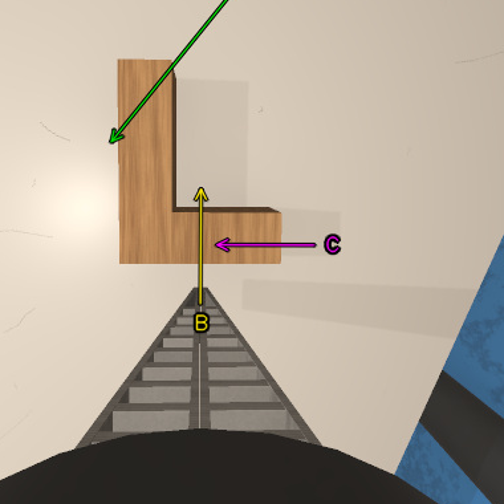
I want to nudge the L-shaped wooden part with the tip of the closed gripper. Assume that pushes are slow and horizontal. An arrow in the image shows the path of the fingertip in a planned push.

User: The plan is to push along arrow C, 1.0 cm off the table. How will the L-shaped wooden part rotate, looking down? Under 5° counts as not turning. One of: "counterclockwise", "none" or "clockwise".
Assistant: clockwise
